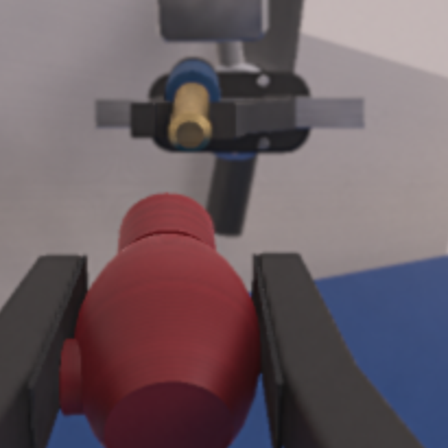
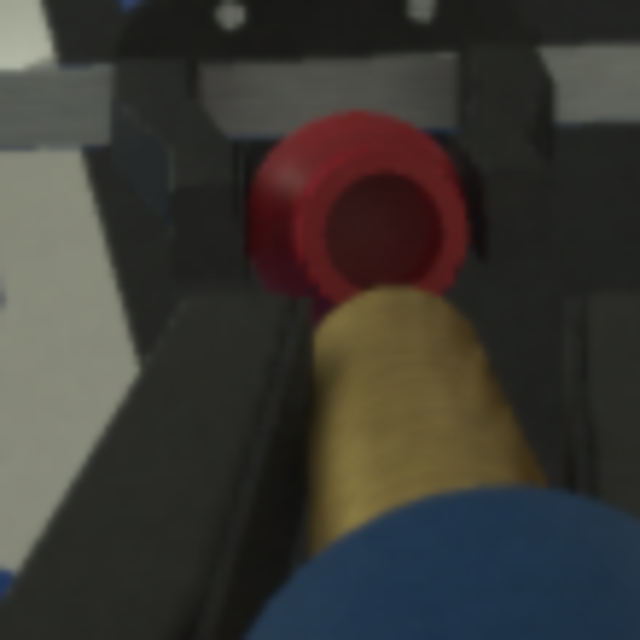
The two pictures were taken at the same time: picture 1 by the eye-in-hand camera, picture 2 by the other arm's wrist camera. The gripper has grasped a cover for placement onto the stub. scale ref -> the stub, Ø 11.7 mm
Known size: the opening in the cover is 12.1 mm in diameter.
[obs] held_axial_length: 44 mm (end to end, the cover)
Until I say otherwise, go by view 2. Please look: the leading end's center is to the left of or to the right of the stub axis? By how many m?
right, 0.0024 m
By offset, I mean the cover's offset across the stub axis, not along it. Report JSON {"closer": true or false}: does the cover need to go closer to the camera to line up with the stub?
{"closer": true}
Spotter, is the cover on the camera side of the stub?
No
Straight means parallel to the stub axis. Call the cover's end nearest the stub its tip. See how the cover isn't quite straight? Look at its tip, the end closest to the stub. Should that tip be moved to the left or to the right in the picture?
Left
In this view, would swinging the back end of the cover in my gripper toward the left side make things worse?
Yes
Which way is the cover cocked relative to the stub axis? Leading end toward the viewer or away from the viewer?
toward
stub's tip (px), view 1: (189, 134)
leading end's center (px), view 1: (166, 233)
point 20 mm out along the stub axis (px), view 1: (188, 154)
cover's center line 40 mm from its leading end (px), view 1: (168, 405)
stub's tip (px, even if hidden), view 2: (392, 370)
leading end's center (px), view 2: (384, 232)
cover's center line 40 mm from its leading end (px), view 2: (348, 219)
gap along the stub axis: 0.0612 m
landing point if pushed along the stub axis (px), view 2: (443, 410)
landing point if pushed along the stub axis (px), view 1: (178, 144)
